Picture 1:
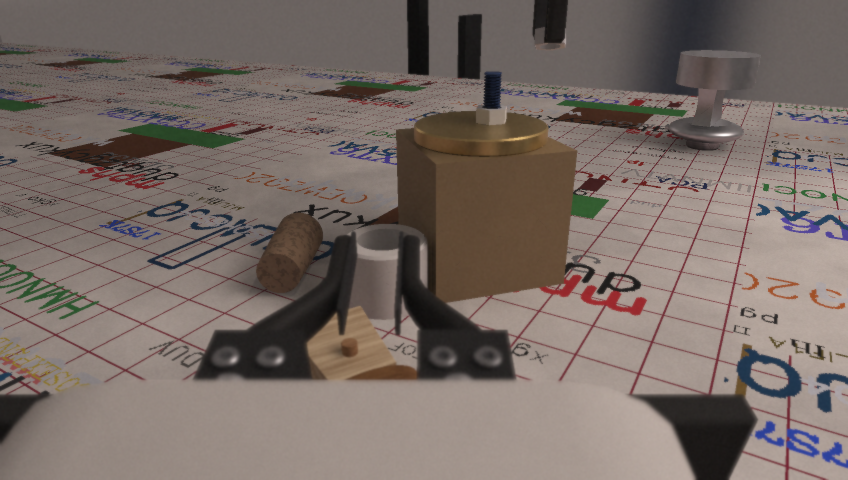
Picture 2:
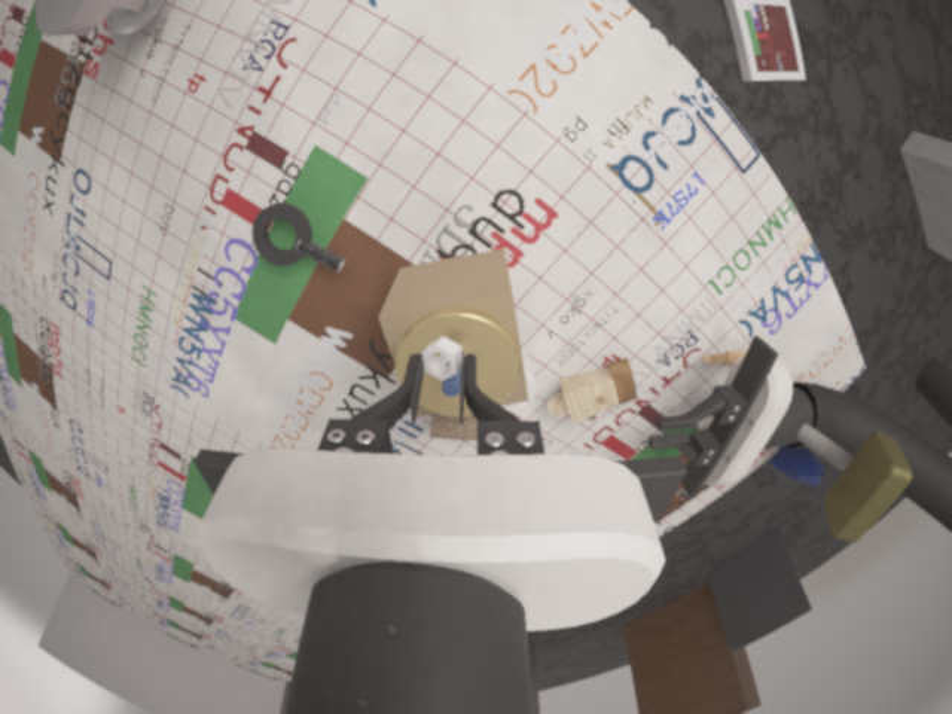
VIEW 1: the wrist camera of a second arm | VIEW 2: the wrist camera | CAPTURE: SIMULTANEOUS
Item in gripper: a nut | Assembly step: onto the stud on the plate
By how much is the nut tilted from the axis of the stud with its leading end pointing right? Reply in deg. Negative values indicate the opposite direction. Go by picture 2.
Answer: 20
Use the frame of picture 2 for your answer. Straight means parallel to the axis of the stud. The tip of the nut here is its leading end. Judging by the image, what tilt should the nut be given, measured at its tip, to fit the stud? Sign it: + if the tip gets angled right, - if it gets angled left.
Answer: -20°
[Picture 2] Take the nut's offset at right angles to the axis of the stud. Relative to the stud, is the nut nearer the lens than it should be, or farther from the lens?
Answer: Nearer
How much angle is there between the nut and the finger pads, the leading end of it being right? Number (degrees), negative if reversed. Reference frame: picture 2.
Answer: 19
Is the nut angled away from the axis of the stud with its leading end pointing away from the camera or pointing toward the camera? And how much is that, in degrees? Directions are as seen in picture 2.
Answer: Away, 1 deg
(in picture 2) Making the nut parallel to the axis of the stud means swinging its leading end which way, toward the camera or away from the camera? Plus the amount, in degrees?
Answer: Toward, 1 deg
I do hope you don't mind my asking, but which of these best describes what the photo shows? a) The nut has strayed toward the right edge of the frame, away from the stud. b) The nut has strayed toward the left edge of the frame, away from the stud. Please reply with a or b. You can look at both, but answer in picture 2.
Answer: b
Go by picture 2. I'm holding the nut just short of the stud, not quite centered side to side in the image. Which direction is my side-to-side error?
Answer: Leftward.
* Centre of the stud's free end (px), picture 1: [493, 72]
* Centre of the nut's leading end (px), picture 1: [550, 46]
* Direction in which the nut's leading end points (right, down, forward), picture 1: [-0.01, 1.00, 0.07]
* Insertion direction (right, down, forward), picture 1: [0.01, 0.91, 0.41]
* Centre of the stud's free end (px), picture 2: [450, 390]
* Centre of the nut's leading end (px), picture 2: [446, 354]
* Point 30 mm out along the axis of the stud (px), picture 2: [446, 440]
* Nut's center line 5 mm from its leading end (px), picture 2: [441, 360]
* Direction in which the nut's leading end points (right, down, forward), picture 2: [0.33, -0.47, 0.82]
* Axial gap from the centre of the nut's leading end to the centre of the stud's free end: 10.2 mm
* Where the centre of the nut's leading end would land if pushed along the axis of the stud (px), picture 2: [448, 339]
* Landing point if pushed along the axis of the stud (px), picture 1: [548, 71]
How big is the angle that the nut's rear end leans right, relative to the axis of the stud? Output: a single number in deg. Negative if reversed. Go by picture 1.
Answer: -2
